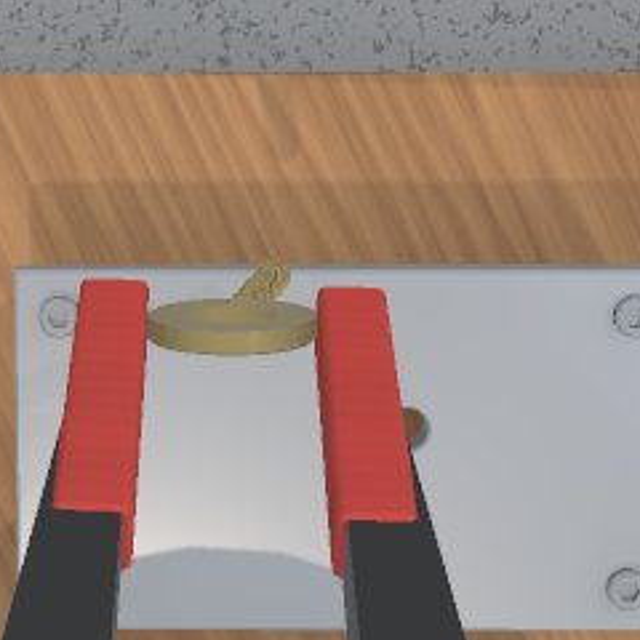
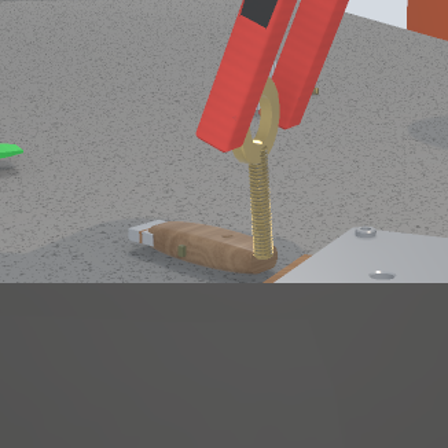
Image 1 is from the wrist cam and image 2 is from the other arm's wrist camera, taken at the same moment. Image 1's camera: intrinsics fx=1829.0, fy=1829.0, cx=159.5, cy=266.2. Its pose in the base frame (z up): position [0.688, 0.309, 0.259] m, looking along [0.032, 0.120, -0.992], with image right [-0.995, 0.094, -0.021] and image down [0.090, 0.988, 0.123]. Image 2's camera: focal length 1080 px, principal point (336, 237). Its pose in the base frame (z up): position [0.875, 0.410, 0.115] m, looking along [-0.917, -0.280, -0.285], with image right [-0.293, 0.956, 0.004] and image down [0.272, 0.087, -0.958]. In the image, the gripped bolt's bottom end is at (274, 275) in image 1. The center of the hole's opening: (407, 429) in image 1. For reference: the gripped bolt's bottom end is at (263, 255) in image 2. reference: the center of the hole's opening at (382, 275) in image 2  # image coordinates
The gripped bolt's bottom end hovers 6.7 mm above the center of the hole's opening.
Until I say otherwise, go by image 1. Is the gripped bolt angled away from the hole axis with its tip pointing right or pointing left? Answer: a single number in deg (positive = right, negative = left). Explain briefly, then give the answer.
Tip at (274, 275)
30 mm back along its center line: (230, 327)
If it were straight, that would be at (287, 314)
The difference has a component of 56.6 px left
At about 10.11 px/mm, that's 56.6 / 10.11 = 5.6 mm
Its back end leans asin(5.6 / 30) = 11° that way, so its tip points right
=> 11

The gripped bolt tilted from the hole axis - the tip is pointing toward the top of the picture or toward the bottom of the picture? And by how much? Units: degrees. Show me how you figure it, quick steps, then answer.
Tip at (274, 275)
30 mm back along its center line: (230, 327)
If it were straight, that would be at (287, 314)
The difference has a component of 14.8 px toward the bottom of the picture
At about 9.99 px/mm, that's 14.8 / 9.99 = 1.5 mm
Its back end leans asin(1.5 / 30) = 3° that way, so its tip points toward the top of the picture
=> 3° up

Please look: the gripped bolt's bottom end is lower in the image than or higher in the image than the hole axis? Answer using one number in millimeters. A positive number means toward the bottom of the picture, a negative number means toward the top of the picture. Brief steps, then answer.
Tip at (274, 275), hole at (407, 429)
Gap along the axis ≈ 6.7 mm
Pushed straight in, it lands at (272, 268)
Its miss has a component of 161.4 px toward the top of the picture
Scale that way ≈ 8.28 px/mm
Offset = 161.4 / 8.28 = 19.5 mm
=> -19.5

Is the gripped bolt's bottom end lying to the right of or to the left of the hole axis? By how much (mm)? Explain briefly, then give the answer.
Tip at (274, 275), hole at (407, 429)
Gap along the axis ≈ 6.7 mm
Pushed straight in, it lands at (272, 268)
Its miss has a component of 136.7 px left
Scale that way ≈ 8.4 px/mm
Offset = 136.7 / 8.4 = 16.3 mm
=> 16.3 mm left
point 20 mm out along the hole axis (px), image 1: (427, 468)
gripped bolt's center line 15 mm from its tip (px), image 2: (259, 187)
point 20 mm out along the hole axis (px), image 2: (383, 182)
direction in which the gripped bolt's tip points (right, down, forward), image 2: [0.02, 0.89, 0.46]
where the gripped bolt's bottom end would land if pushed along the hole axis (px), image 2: (264, 286)
